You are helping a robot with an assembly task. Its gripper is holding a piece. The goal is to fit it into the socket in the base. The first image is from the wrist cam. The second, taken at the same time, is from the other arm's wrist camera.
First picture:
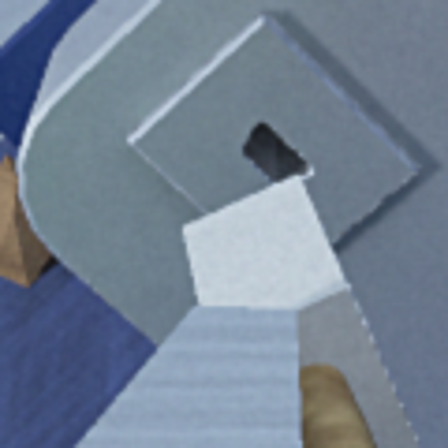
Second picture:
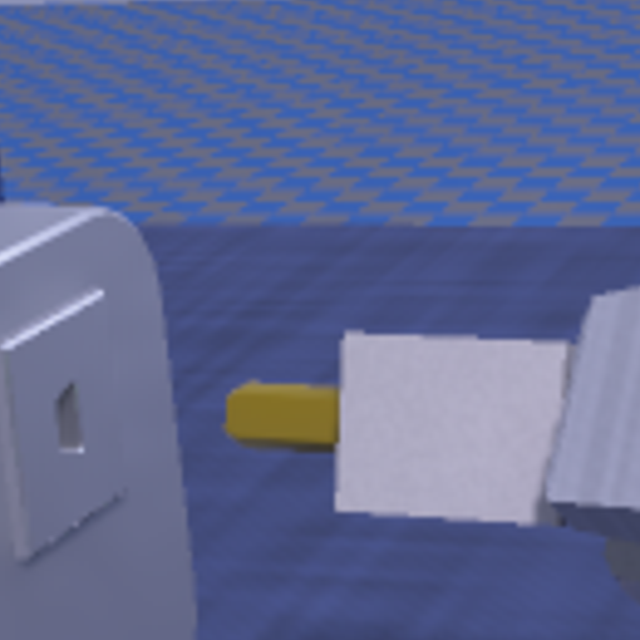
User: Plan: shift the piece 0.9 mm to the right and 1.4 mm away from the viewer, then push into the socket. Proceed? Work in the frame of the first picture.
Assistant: Not yet. Swing the piece's back end 7° to the left and 4° away from the viewer, pivoting on its leading end. Roll it 21° anticlockwise, as seen from its back end. Then make that move, and guide it straight in.
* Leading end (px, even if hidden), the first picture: (261, 228)
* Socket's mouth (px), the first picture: (273, 157)
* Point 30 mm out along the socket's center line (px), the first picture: (273, 334)
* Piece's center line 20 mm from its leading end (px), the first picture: (300, 342)
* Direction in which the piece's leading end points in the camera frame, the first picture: [-0.13, -0.38, 0.91]
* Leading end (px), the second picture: (229, 414)
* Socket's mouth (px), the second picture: (69, 421)
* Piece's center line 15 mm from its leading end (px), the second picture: (396, 423)
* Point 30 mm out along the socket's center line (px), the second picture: (369, 446)
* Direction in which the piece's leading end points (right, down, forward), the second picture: [-0.94, 0.02, 0.35]
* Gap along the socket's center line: 16.5 mm
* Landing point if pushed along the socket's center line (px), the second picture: (69, 401)
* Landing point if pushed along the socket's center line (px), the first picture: (263, 141)
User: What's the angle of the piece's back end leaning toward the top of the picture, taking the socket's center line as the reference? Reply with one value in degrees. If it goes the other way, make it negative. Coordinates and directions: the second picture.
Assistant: 1
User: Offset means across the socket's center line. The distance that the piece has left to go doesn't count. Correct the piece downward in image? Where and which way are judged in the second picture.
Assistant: Yes
